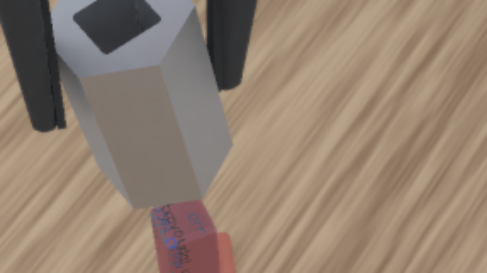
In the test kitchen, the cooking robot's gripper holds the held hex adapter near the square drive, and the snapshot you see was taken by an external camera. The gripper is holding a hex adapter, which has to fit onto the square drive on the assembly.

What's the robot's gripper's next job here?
Swing the hex adapter's upper end 8° right and 2° to the far side, pivoting on its bottom. Roll it 11° clockwise, as seen from its upper end. Shift the hex adapter 2 mm right and 1 mm to the far side. Then push it straight on.
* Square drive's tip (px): [182, 217]
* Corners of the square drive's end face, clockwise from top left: [153, 208], [195, 194], [211, 226], [169, 241]
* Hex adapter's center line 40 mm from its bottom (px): [120, 28]
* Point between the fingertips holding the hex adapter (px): [137, 103]
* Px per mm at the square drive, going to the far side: 3.3
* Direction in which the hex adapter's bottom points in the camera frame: [0.13, 0.44, 0.89]
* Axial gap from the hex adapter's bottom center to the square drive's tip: 23 mm
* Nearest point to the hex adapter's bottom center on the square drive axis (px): [174, 152]
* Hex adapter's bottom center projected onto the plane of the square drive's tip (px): [174, 221]
